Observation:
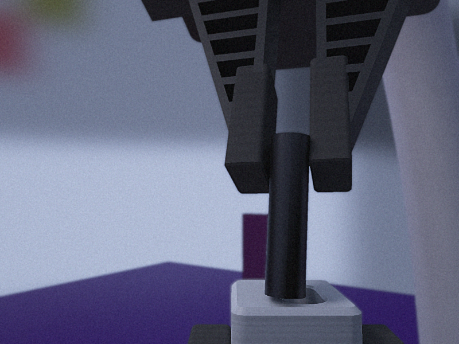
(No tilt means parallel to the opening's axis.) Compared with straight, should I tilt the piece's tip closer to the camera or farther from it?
Farther from the camera.

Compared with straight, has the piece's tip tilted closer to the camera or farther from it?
Closer to the camera.

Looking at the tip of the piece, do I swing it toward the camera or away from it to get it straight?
Away

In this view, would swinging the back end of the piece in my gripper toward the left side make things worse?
No

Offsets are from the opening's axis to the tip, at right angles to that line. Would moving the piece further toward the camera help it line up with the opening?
No

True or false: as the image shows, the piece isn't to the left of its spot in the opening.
False

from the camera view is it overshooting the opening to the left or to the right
to the left

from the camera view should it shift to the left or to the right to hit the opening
to the right
